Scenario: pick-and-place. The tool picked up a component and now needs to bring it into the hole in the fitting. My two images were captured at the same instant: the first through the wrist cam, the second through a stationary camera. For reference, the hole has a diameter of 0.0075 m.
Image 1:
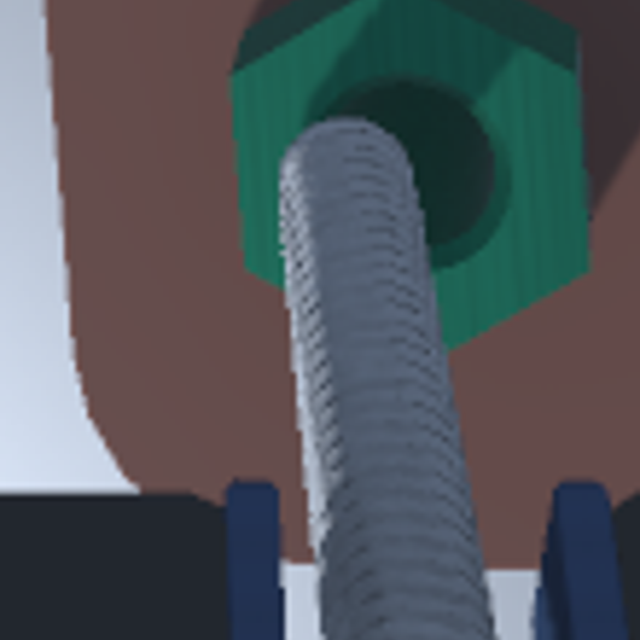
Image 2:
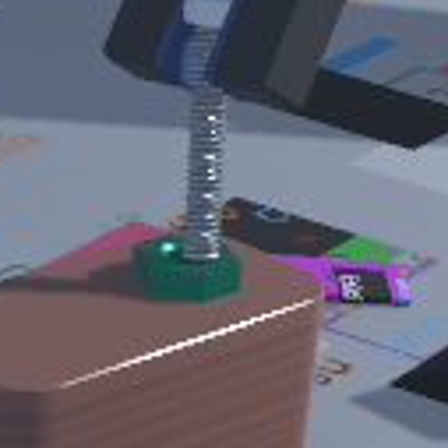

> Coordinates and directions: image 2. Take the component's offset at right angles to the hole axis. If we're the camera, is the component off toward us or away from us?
toward us
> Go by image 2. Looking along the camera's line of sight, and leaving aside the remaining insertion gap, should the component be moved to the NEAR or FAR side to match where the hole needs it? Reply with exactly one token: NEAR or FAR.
FAR
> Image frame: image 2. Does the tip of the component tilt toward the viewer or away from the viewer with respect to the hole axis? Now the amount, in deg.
Toward, 10.3°
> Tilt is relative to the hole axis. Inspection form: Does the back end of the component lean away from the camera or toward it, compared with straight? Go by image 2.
The back end leans 10.3° away from the camera.
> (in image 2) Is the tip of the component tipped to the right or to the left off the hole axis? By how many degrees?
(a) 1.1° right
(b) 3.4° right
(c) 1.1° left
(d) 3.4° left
b
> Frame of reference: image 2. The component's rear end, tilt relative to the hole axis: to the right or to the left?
Left
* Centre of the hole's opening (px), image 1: [408, 173]
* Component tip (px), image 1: [344, 176]
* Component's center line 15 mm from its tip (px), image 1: [375, 394]
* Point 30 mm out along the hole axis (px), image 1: [347, 591]
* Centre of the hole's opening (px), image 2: [187, 254]
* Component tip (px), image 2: [200, 255]
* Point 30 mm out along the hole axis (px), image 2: [208, 72]
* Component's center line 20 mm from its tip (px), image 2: [207, 128]
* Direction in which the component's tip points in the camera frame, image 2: [-0.07, 0.97, 0.23]
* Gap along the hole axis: 1 mm
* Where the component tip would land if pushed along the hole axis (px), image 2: [200, 259]
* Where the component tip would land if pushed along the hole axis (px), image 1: [346, 170]
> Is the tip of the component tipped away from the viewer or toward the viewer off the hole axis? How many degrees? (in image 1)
Toward, 3.7°
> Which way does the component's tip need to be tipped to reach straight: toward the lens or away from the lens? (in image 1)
Away from the lens, by 3.7°.
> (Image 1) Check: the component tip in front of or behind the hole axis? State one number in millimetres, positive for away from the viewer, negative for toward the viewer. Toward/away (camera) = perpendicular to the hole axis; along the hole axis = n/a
0
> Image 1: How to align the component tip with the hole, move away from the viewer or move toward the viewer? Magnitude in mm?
0 mm
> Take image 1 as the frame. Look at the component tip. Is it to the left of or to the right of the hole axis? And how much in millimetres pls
Left, 3 mm
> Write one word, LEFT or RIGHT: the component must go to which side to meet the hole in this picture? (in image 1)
RIGHT
